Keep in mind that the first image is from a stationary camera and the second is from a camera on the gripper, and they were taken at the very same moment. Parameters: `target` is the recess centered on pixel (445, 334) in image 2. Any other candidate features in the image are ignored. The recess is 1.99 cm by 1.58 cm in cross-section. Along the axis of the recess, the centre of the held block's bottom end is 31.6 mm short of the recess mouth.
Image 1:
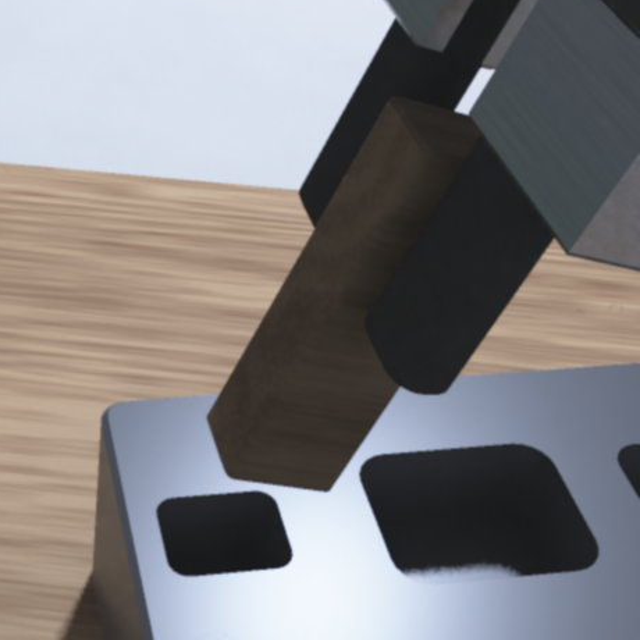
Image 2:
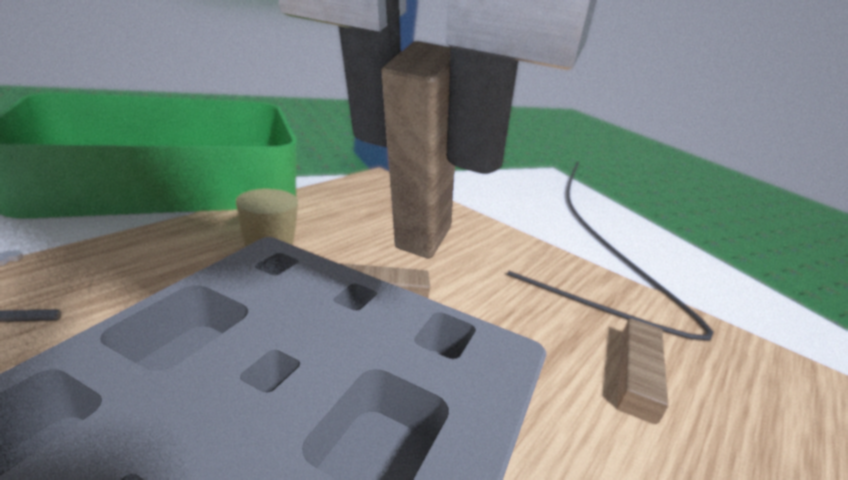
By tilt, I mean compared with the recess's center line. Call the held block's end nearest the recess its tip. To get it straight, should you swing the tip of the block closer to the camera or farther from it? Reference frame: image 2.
closer
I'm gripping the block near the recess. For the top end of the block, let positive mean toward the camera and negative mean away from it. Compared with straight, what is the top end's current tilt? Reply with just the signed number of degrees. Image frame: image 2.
19
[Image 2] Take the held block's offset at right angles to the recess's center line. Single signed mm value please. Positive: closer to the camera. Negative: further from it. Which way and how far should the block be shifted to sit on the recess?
4
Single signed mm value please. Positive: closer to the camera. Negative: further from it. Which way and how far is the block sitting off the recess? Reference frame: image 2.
-4
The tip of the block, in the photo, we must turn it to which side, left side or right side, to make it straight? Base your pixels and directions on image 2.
left
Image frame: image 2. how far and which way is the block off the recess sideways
12 mm left
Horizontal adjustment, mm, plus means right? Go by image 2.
12 mm
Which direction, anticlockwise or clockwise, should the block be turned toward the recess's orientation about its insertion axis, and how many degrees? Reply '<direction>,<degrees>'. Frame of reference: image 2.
clockwise,2
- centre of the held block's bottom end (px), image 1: x=266, y=454
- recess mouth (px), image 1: x=223, y=532
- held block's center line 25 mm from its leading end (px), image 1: x=351, y=319
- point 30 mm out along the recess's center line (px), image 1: x=243, y=396
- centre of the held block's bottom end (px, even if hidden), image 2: x=423, y=236
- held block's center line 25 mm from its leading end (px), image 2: x=423, y=168
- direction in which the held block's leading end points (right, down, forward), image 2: [0.00, 0.68, 0.73]
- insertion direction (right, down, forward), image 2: [-0.14, 0.86, 0.49]
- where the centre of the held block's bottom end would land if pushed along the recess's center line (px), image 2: x=410, y=319
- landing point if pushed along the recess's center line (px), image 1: x=242, y=599
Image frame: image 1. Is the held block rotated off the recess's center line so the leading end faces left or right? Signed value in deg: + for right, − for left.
-18
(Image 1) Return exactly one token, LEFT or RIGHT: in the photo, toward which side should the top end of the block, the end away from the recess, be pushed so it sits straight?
LEFT
